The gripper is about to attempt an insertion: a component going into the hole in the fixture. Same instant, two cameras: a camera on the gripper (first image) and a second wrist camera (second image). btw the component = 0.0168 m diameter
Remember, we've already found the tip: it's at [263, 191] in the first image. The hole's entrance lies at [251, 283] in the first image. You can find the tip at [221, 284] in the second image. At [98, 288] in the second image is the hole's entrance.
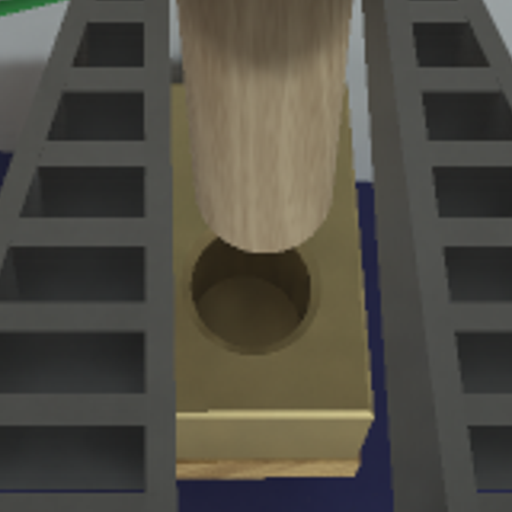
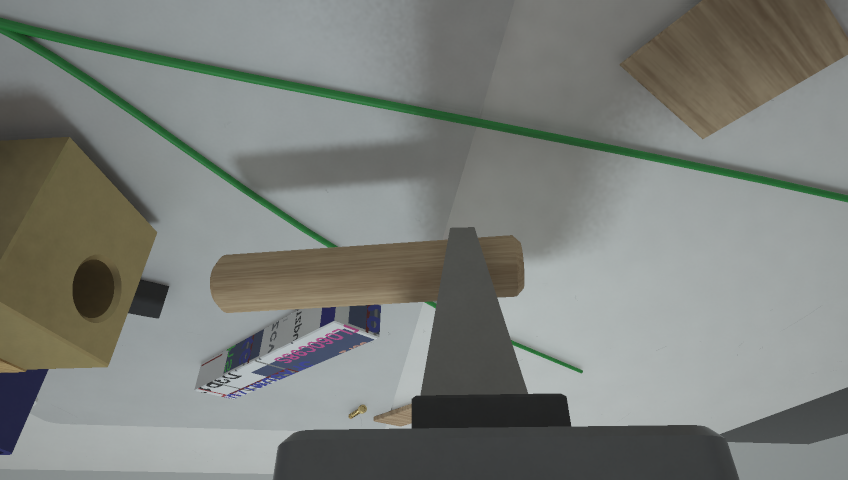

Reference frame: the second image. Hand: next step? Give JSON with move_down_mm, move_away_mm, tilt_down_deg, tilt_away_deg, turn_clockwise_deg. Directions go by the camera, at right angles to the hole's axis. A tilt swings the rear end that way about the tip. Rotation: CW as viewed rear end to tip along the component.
{"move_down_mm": -0.1, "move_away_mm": -0.1, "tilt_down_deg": 1, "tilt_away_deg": 2, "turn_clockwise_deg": 0}

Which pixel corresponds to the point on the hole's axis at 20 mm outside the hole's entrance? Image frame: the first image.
[257, 236]

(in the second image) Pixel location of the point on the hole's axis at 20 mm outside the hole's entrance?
[164, 285]

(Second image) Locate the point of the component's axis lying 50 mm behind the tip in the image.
[392, 273]

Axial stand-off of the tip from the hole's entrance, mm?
37.0 mm

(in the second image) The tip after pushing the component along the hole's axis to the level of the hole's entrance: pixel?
[98, 288]

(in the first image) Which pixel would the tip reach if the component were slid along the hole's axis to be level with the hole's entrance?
[251, 283]
